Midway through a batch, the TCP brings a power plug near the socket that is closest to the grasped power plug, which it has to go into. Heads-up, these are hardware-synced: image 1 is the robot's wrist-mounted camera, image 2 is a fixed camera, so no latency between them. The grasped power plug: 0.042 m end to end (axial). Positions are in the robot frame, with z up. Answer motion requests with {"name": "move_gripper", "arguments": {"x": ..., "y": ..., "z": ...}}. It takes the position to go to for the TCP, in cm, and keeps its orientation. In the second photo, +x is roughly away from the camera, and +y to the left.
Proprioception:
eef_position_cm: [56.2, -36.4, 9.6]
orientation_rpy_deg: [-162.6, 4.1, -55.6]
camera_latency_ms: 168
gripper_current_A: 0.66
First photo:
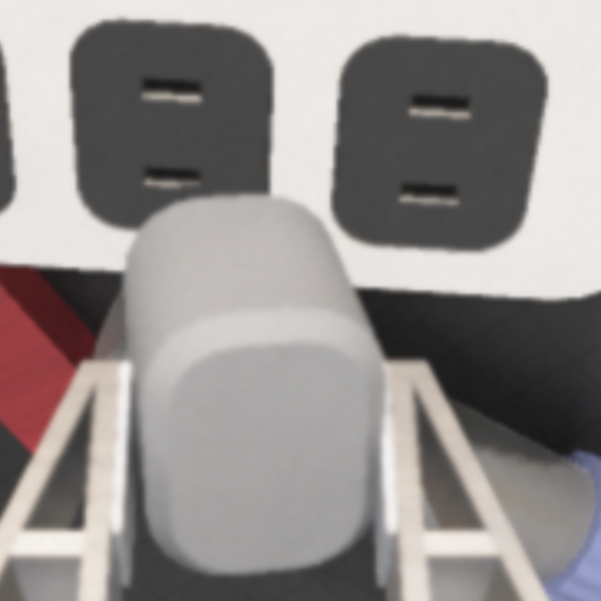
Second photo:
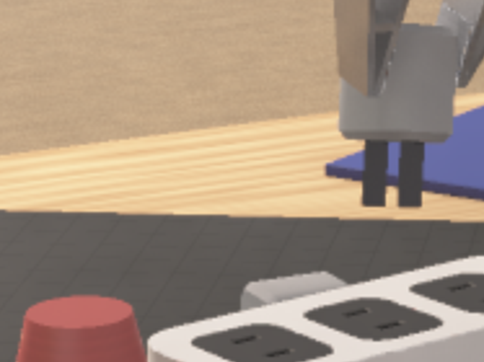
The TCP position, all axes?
[56.2, -36.4, 9.6]
